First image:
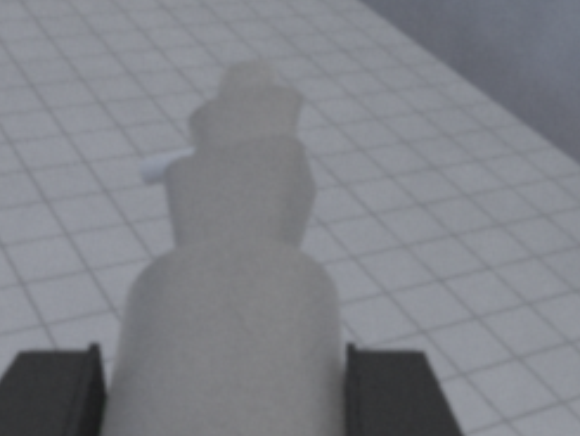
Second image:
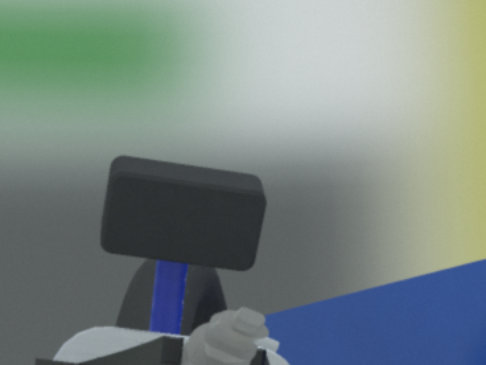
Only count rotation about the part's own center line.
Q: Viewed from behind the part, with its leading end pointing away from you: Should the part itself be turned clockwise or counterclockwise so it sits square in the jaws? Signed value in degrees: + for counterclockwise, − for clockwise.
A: -15
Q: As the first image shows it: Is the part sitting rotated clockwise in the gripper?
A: no
